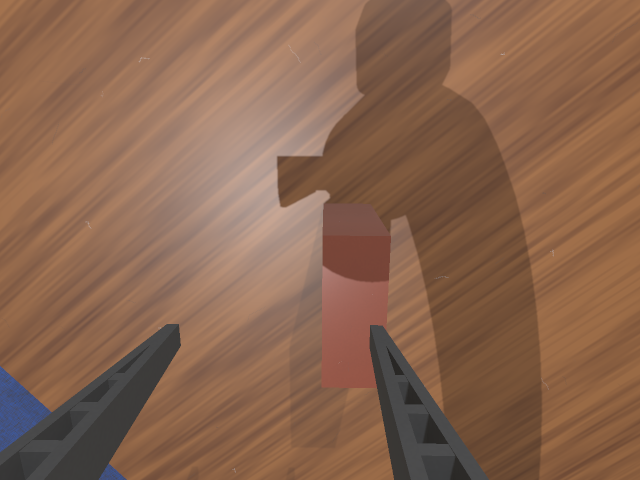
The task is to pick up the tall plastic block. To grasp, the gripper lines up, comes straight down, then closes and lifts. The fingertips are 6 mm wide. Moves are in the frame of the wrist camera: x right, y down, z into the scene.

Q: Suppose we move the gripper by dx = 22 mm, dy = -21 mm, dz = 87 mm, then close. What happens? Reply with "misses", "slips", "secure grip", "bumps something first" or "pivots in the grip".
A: secure grip
